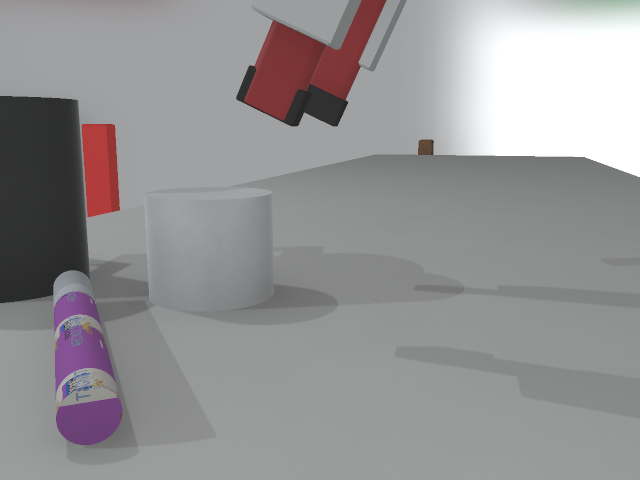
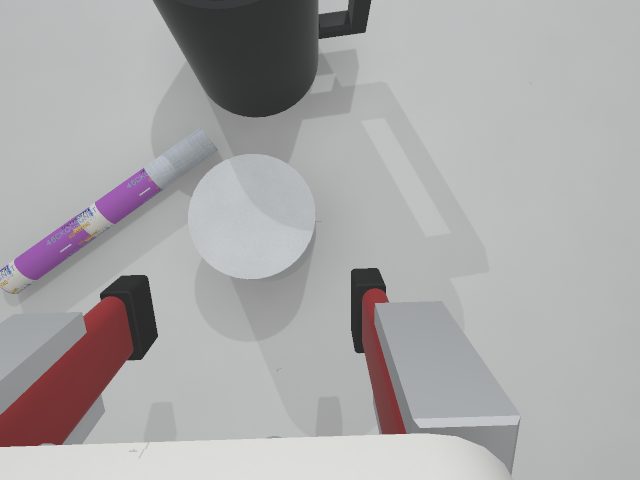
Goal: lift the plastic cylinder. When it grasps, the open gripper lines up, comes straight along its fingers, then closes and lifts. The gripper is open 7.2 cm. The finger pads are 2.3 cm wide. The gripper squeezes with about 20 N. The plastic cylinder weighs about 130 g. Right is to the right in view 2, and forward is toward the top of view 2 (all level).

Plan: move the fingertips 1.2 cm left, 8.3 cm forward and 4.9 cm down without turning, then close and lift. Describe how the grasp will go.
It slips out as the fingers close.

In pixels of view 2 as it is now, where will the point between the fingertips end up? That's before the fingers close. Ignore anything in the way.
[247, 137]

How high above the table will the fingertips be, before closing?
3.8 cm

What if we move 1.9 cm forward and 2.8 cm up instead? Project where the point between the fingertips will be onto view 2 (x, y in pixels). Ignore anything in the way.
[238, 241]

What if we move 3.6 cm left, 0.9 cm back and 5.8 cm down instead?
[201, 317]

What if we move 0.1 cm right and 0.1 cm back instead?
[254, 307]

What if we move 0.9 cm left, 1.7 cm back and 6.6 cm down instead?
[255, 332]
